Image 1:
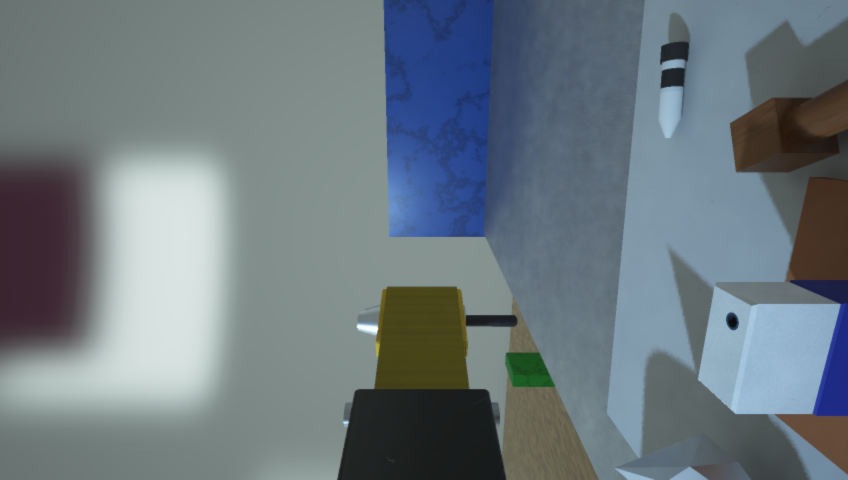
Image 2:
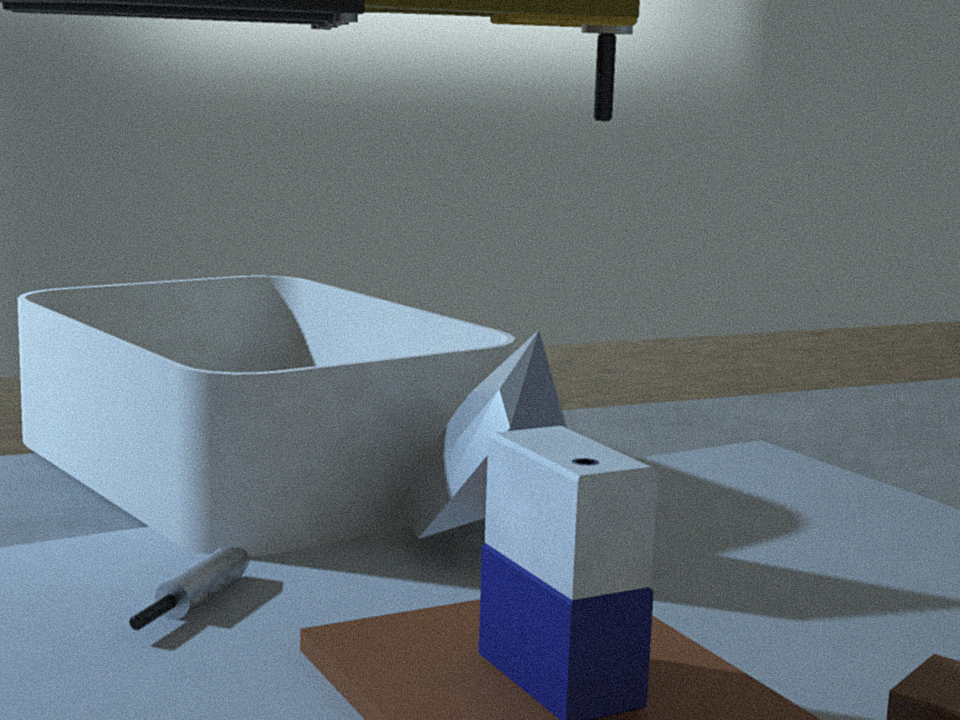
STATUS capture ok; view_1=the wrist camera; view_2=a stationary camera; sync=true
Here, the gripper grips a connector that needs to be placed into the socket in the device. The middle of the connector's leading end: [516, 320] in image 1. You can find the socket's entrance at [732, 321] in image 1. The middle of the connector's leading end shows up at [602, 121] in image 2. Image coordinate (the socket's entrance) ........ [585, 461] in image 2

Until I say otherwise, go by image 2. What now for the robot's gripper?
It's lined up and straight, so slide it straight in.

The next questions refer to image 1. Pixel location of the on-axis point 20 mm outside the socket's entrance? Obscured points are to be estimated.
[674, 321]

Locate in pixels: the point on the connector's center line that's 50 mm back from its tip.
[371, 320]

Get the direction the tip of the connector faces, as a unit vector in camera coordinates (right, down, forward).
[1.00, 0.00, 0.00]

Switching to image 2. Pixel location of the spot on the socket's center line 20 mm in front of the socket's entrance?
[589, 373]

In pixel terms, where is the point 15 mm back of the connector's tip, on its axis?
[606, 48]

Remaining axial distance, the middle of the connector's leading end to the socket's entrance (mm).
74.5 mm

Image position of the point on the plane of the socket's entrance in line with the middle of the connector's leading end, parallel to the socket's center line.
[586, 461]

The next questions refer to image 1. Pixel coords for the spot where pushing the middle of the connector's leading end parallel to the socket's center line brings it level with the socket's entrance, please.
[732, 320]
